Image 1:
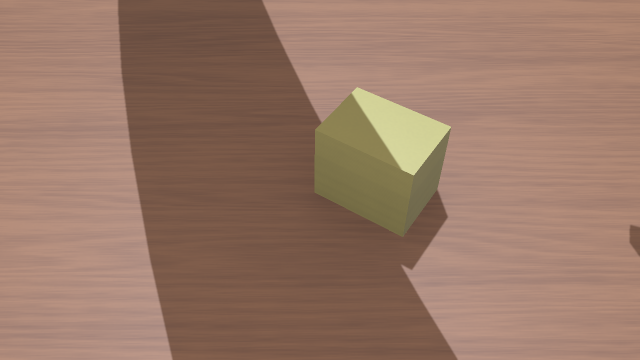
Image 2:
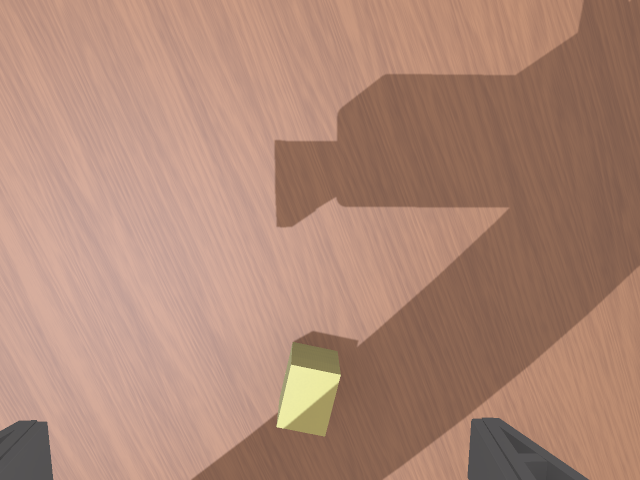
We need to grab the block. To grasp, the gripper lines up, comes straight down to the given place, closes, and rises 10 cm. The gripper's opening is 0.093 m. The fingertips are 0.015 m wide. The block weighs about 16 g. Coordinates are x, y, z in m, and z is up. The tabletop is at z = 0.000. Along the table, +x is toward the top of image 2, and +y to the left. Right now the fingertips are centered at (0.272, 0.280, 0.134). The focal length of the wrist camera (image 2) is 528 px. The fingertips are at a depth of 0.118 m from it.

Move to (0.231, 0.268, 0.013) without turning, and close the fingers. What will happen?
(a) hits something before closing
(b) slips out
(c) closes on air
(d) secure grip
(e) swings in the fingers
d

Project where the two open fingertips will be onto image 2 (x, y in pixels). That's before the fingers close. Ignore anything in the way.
(212, 375) and (412, 374)
